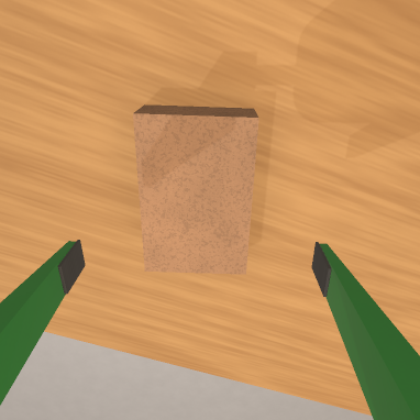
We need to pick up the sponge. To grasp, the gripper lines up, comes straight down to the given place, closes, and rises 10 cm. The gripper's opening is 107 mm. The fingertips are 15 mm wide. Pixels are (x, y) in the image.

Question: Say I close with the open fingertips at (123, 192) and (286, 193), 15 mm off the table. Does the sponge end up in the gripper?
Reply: Yes
